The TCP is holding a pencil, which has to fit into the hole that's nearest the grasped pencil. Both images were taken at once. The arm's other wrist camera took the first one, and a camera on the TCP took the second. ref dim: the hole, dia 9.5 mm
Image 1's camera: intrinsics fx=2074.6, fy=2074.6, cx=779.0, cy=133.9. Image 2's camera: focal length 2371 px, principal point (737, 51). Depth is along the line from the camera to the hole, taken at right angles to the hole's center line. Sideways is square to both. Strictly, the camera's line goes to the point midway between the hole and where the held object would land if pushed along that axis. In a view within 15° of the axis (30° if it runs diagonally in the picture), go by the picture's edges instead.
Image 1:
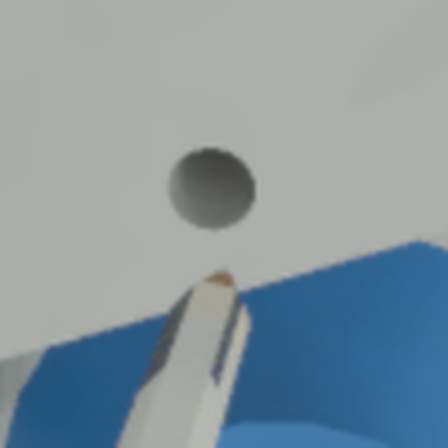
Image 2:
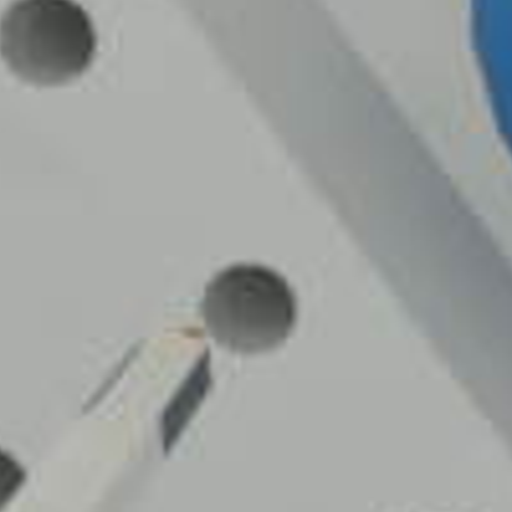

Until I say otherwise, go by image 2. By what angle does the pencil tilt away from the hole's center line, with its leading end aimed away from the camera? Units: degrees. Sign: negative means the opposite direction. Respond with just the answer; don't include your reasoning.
+2
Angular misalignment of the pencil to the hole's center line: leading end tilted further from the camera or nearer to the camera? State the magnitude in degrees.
2 degrees further
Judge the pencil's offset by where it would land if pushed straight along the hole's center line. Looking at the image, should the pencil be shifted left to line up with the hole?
No
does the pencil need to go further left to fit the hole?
no
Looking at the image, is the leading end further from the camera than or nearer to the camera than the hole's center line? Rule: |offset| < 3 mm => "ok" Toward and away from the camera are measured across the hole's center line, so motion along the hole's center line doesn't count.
Nearer
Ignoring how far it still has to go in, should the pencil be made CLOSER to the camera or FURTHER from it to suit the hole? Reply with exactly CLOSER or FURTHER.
FURTHER
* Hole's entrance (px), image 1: (211, 189)
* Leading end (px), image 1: (225, 269)
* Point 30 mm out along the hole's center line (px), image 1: (159, 283)
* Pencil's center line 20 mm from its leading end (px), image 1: (199, 347)
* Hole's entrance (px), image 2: (249, 309)
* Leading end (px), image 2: (199, 329)
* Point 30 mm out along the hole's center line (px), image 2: (190, 412)
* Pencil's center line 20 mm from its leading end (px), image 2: (152, 394)
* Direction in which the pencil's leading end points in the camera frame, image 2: [-0.04, -0.14, 0.99]
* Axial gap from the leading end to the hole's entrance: 0.023 m
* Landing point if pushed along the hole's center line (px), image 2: (243, 258)
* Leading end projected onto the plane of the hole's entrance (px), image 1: (259, 199)
